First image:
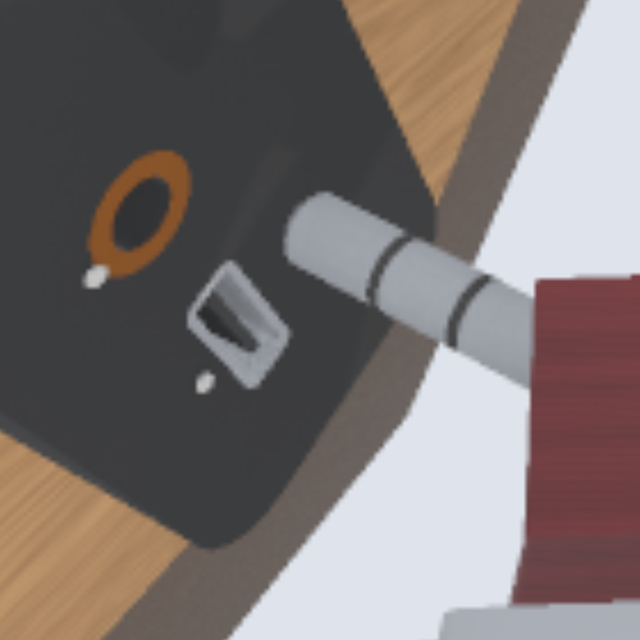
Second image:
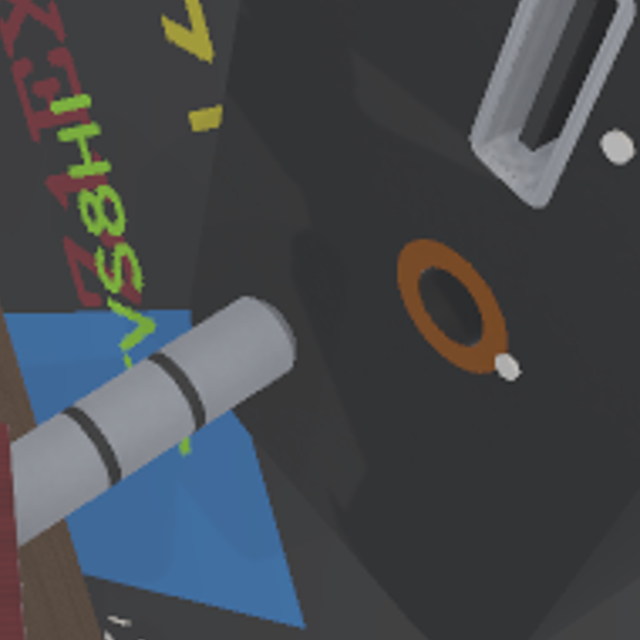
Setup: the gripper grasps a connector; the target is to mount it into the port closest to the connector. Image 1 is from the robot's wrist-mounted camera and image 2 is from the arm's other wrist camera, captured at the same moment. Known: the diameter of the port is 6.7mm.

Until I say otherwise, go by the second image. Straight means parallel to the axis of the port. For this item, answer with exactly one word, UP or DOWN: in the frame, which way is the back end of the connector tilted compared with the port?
DOWN
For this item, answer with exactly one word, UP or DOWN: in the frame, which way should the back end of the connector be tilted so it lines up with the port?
UP
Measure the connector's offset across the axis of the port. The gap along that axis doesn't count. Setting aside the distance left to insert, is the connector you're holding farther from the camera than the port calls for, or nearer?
Farther
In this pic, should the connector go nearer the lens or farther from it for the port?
Nearer
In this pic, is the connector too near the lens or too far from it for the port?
Too far
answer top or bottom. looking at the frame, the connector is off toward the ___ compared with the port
top
